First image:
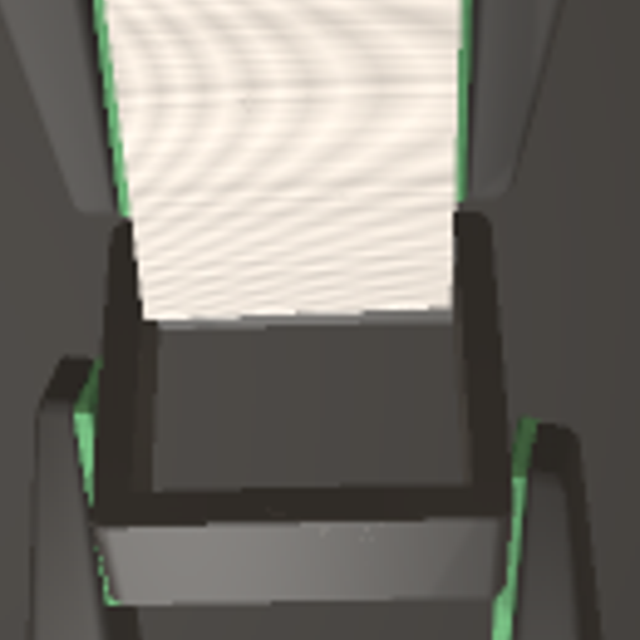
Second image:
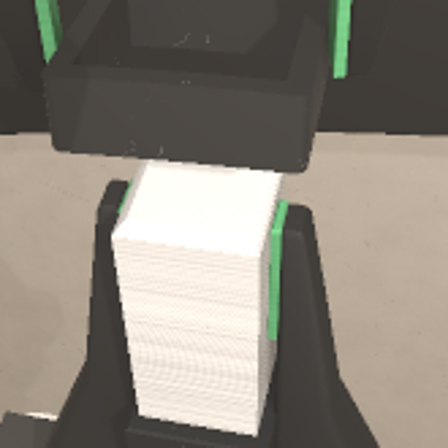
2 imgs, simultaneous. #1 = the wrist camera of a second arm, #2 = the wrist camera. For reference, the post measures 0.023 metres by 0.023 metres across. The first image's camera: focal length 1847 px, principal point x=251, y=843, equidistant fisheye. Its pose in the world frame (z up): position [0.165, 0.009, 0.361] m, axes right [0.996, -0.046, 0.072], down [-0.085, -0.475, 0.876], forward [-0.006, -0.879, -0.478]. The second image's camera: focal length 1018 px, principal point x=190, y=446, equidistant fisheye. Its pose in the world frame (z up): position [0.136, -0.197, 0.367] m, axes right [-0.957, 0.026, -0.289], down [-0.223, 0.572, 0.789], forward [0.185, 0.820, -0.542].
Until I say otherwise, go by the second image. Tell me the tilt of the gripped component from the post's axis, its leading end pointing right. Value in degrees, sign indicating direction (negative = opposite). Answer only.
-1.1
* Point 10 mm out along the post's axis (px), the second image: x=198, y=137
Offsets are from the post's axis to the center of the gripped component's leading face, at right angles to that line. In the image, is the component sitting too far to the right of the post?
Yes
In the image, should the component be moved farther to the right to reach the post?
No
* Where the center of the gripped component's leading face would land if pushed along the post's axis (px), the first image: x=294, y=215
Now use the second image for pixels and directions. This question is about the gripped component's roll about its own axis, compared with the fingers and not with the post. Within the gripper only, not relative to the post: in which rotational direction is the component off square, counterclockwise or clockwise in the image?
Clockwise
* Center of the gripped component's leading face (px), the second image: x=200, y=96
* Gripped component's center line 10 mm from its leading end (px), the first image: x=305, y=424
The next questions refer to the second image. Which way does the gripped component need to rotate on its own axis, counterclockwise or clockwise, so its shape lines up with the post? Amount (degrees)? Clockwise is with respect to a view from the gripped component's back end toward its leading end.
Clockwise, 1.8 degrees
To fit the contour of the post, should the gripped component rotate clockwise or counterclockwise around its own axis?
Clockwise
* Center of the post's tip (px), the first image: x=294, y=236
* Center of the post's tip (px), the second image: x=201, y=185
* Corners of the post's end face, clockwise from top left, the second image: x=157, y=138, x=272, y=153, x=249, y=236, x=126, y=219
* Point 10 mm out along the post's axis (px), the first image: x=298, y=328
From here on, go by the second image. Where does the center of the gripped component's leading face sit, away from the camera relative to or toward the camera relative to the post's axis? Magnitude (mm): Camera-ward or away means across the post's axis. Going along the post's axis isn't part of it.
Away, 2.7 mm
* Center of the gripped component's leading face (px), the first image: x=300, y=355
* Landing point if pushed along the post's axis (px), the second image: x=204, y=173
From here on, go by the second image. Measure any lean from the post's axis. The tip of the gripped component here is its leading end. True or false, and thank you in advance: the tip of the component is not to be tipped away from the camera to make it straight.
False
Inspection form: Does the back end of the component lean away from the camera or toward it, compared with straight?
The back end leans 7.6° away from the camera.
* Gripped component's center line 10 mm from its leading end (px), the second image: x=199, y=37
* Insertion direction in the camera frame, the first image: [-0.05, -0.53, -0.85]
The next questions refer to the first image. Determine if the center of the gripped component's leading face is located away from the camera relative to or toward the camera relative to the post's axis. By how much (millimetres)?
Away, 2.8 mm
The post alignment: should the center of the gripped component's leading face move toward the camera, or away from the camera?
Toward
